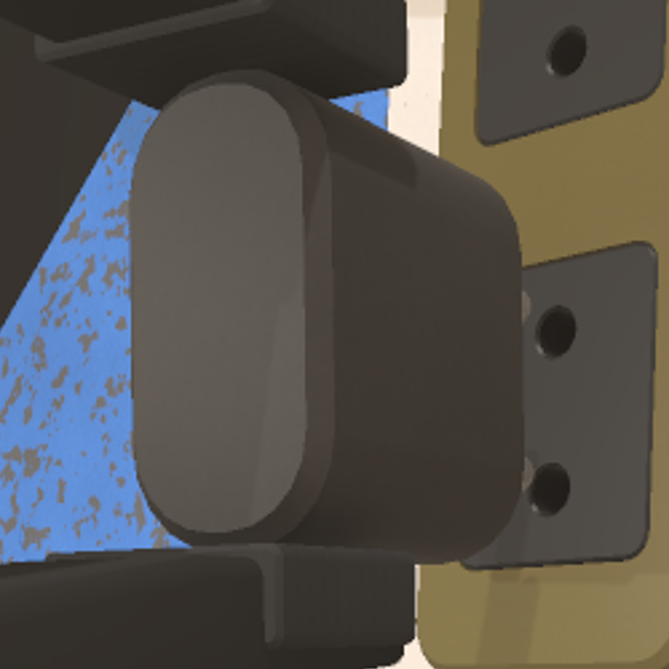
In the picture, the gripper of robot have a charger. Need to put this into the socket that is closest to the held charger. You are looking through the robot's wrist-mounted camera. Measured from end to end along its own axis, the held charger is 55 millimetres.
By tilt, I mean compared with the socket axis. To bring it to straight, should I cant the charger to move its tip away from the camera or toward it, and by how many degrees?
Tip toward the camera, 15°

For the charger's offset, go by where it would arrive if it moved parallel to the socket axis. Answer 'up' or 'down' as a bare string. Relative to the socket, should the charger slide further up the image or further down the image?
down

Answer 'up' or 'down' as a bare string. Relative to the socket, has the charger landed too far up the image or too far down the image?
up

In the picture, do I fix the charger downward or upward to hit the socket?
Fix it downward in the picture.
